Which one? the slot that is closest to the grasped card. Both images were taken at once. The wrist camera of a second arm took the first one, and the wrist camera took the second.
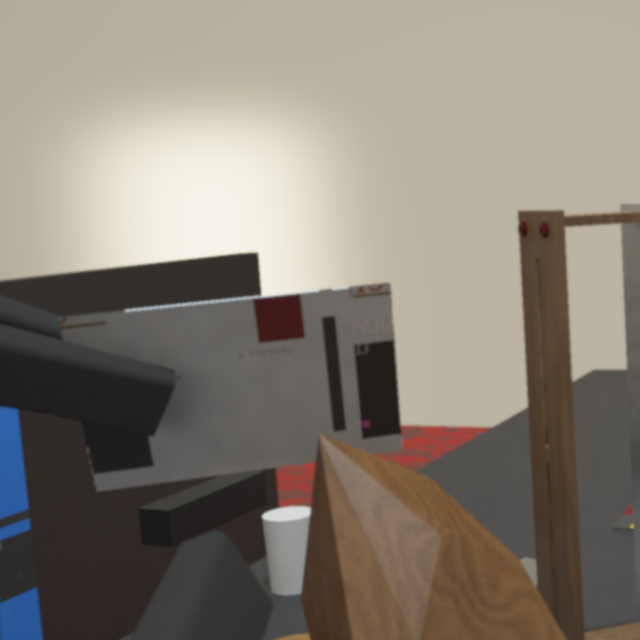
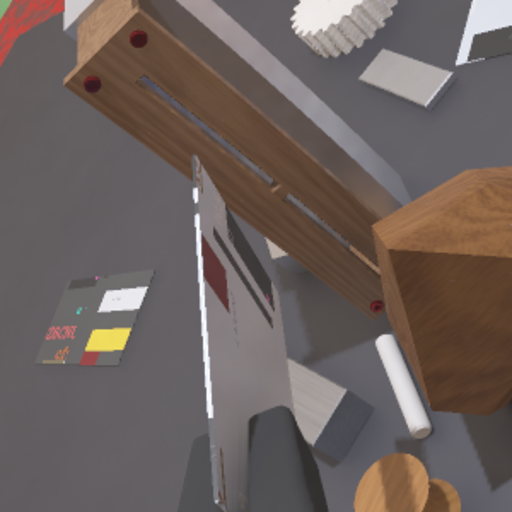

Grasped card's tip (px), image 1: (396, 369)
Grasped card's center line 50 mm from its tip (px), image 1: (215, 391)
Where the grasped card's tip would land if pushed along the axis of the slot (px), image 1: (543, 354)
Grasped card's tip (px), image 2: (238, 229)
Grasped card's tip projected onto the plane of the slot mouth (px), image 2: (215, 133)
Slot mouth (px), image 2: (212, 136)
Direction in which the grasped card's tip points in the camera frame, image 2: [-0.09, -0.80, 0.59]
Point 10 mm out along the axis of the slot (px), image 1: (510, 357)

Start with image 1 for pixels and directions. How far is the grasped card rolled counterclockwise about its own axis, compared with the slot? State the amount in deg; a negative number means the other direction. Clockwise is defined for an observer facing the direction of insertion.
-20
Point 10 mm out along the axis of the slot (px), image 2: (216, 155)

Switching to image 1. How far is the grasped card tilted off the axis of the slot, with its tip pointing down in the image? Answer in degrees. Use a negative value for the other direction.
-1

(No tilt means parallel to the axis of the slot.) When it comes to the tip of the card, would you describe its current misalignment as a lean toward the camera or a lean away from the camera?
Toward

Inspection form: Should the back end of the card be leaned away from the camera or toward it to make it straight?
The back end should be leaned 8° toward the camera.
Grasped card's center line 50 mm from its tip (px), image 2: (256, 399)

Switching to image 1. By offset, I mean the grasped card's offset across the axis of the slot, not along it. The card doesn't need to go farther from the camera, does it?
Yes, it does.
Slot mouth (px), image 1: (541, 354)
